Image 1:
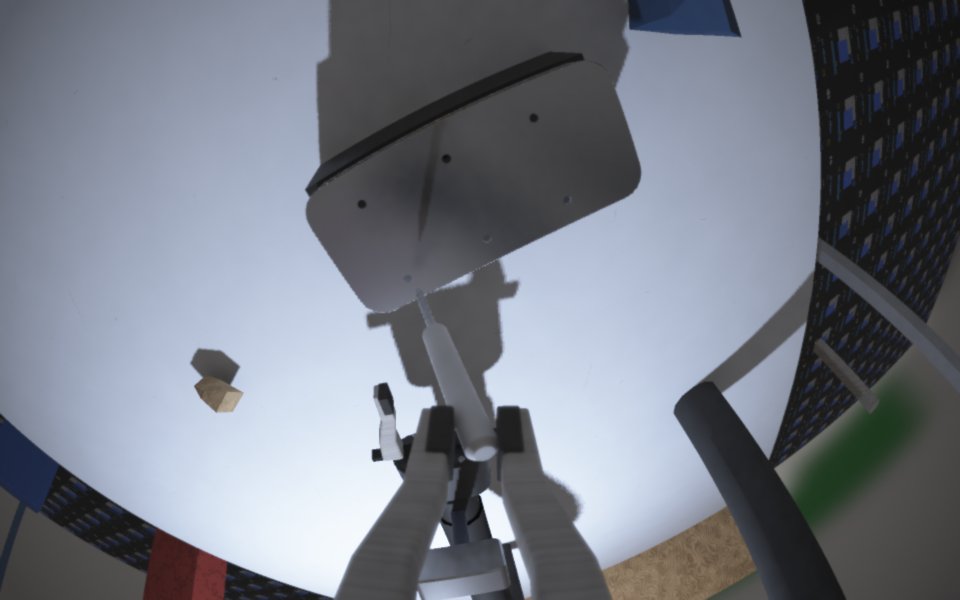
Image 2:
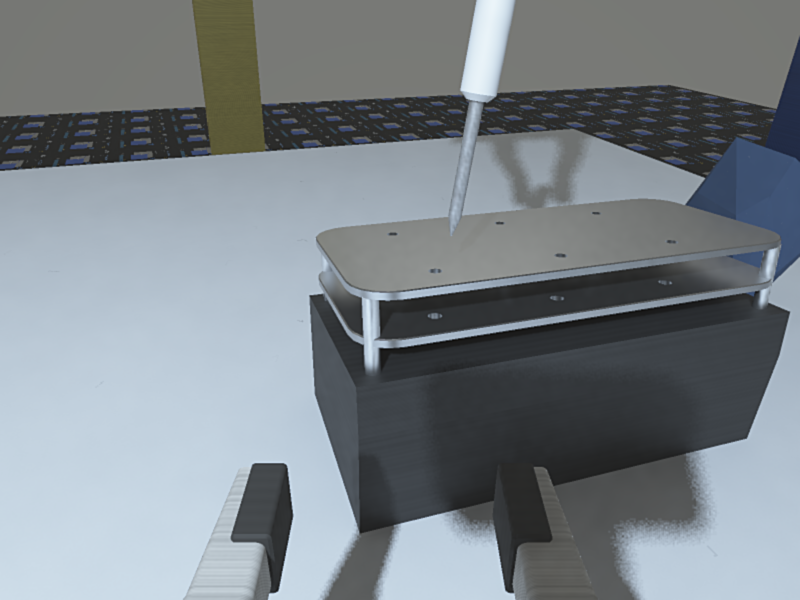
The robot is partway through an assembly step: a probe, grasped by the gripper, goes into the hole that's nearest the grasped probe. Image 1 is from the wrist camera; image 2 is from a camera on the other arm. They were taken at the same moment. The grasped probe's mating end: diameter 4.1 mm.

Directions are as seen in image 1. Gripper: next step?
Tilt the probe's tail end 9° left, pivoting on its leading end. Move the probe 4.7 mm left and 0.6 mm to the far side. Then guide it straight in.
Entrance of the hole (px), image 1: (407, 278)
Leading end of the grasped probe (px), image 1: (417, 288)
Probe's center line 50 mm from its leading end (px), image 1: (439, 345)
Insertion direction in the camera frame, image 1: [-0.14, -0.48, 0.87]
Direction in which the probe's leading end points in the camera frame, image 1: [-0.30, -0.46, 0.84]
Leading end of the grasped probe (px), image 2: (451, 235)
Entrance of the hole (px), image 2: (435, 271)
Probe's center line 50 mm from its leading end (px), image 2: (484, 61)
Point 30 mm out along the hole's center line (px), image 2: (436, 174)
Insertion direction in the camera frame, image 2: [0.01, 0.93, 0.38]
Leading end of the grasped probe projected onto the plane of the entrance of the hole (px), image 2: (450, 271)
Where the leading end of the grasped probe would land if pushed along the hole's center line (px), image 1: (417, 278)
